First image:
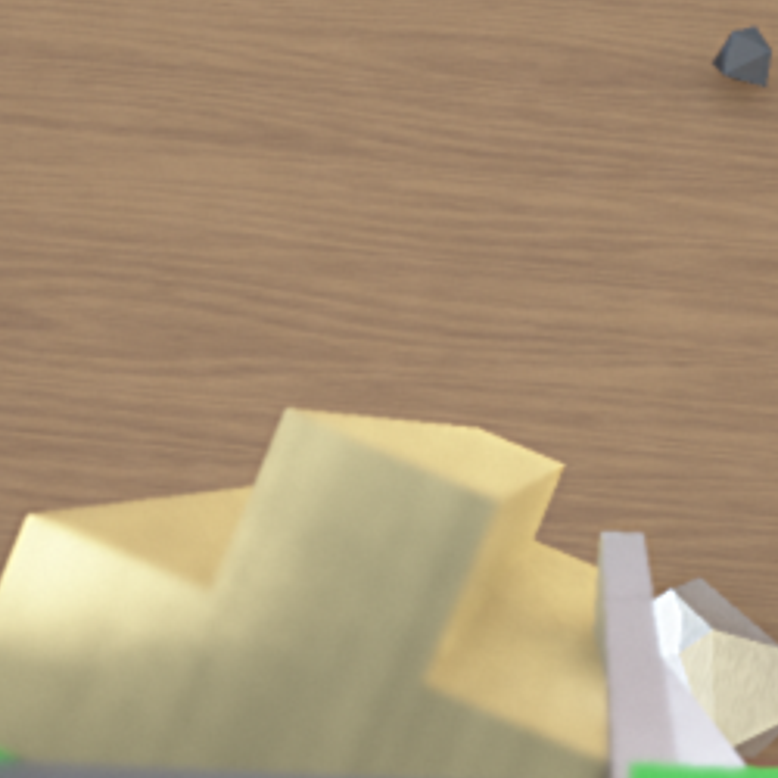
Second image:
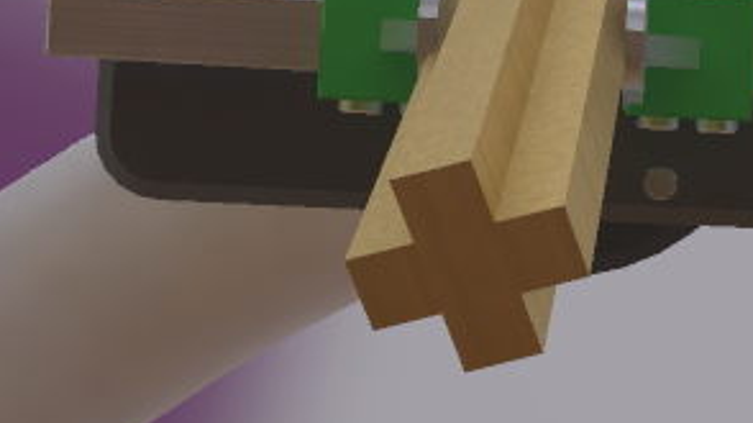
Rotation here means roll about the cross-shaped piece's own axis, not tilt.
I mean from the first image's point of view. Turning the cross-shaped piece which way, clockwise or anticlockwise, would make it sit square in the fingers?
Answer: anticlockwise
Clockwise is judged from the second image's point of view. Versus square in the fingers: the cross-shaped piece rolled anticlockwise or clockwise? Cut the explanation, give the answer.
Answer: anticlockwise
